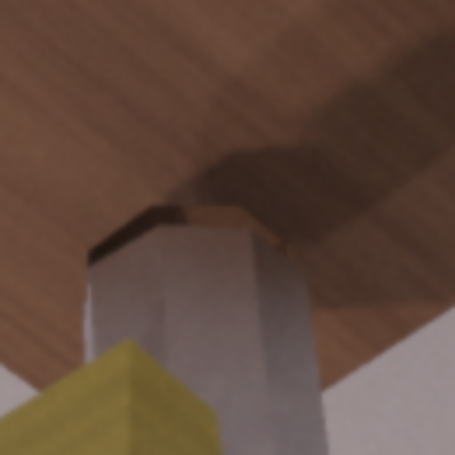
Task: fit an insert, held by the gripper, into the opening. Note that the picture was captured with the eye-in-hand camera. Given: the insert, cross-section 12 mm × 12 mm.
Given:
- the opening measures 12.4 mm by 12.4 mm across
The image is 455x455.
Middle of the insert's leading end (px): [193, 298]
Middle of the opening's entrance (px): [191, 285]
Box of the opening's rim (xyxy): [86, 205, 297, 360]
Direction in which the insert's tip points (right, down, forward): [-0.04, -0.65, 0.76]
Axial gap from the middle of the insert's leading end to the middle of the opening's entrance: 4 mm
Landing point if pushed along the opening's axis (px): [191, 244]
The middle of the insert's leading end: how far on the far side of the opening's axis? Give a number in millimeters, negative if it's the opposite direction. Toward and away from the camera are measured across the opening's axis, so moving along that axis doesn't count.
-3
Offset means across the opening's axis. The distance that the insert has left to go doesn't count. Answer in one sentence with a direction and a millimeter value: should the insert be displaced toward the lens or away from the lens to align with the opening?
It should be displaced 3 mm away from the lens.
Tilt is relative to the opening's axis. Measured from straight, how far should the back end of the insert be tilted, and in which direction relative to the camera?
7°, toward the camera
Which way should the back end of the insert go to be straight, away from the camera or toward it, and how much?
Toward the camera, 7 degrees.
